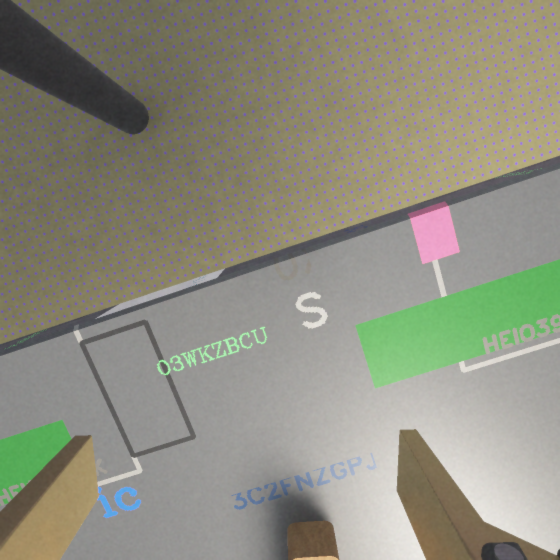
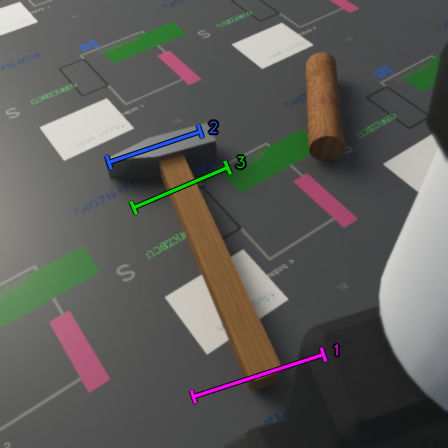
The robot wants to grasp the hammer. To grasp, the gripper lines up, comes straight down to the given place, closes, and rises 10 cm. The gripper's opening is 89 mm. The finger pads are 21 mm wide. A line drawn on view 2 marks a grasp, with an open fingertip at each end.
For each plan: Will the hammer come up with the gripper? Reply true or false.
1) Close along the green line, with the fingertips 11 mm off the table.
true
